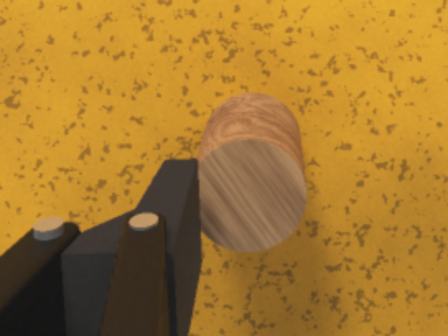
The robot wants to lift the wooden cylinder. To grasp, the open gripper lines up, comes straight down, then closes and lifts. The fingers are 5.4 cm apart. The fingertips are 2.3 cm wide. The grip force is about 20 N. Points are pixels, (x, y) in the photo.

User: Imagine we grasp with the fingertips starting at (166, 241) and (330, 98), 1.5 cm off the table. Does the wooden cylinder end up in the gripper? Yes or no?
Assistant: Yes
